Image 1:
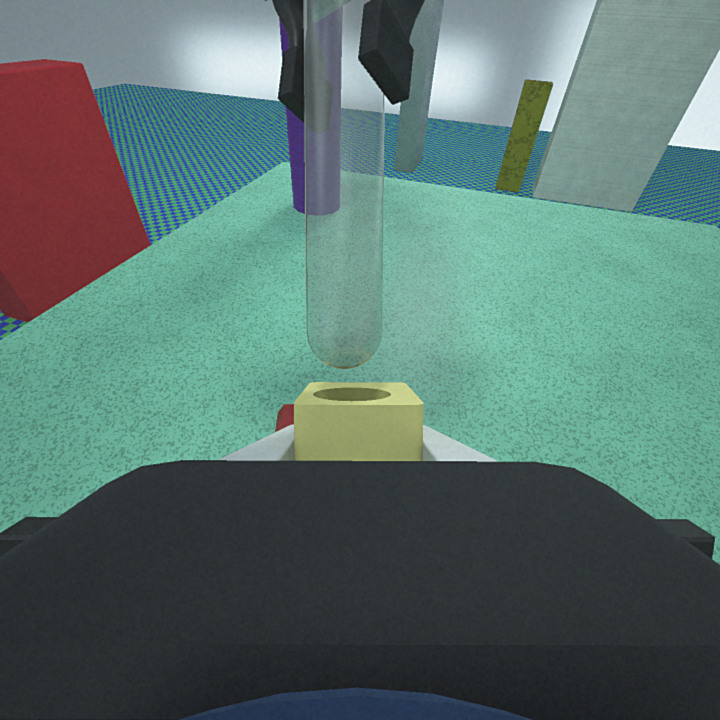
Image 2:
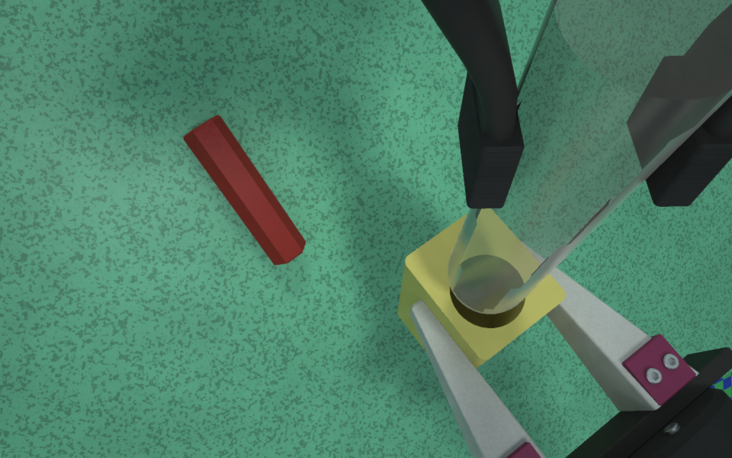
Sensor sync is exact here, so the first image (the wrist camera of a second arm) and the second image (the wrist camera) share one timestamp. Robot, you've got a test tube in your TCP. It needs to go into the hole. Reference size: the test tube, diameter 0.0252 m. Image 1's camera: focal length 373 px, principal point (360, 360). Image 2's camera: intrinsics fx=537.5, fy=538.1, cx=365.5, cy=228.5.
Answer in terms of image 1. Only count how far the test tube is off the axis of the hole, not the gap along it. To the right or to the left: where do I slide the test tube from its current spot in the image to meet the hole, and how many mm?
To the right, 3 mm

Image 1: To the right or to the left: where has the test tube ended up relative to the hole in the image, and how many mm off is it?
To the left, 3 mm

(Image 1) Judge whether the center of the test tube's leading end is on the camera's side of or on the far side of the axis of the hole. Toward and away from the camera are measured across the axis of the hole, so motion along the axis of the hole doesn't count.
Far side

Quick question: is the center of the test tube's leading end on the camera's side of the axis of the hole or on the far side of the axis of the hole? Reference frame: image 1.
Far side

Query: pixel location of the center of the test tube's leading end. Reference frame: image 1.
(344, 368)

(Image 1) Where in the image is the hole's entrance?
(352, 393)

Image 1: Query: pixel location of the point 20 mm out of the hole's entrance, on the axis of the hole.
(352, 333)

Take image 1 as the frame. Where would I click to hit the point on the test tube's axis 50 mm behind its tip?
(344, 214)

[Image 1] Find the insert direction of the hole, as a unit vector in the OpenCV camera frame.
[0.00, 1.00, 0.09]

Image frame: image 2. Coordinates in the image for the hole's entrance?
(487, 290)

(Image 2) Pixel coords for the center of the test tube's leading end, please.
(482, 283)

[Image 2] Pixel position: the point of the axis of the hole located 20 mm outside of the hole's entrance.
(499, 273)

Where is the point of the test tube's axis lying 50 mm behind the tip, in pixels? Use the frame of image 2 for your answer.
(519, 226)

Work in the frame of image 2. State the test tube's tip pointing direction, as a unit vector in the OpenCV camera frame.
[0.02, 0.37, 0.93]

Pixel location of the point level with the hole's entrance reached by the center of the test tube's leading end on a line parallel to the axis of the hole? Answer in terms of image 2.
(477, 290)

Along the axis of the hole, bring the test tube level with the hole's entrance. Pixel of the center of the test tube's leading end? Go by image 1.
(344, 392)
